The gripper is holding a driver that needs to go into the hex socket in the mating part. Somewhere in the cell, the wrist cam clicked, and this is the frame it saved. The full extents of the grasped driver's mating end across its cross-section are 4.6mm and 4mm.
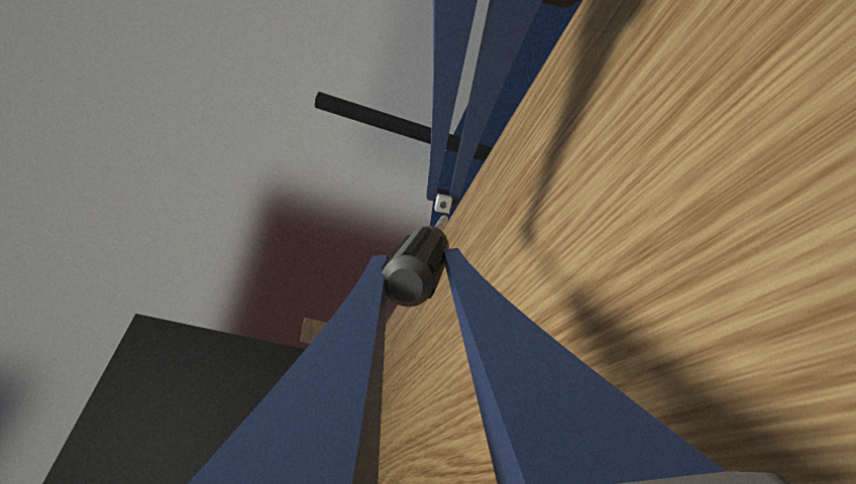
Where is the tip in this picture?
(444, 218)
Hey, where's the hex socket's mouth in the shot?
(443, 204)
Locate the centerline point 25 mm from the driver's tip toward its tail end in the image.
(438, 229)
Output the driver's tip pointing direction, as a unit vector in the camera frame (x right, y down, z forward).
[0.16, -0.27, 0.95]
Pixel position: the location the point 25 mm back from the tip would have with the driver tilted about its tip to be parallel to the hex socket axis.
(448, 231)
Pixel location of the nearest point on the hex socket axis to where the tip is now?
(445, 212)
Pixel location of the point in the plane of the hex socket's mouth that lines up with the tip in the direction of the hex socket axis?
(442, 211)
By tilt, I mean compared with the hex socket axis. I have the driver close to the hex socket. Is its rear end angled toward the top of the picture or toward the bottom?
Top
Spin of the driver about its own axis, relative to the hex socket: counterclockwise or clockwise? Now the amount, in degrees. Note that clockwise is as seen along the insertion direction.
Unclear from this view: probably between 10 degrees clockwise and 22 degrees counterclockwise. A closer look or another angle would help.
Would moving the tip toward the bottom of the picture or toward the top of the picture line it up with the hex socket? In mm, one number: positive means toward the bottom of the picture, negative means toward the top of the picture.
-3.8
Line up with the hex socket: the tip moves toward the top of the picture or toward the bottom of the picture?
up
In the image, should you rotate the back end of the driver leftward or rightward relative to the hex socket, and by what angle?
Rightward, 11°
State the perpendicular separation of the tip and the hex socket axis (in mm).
3.9
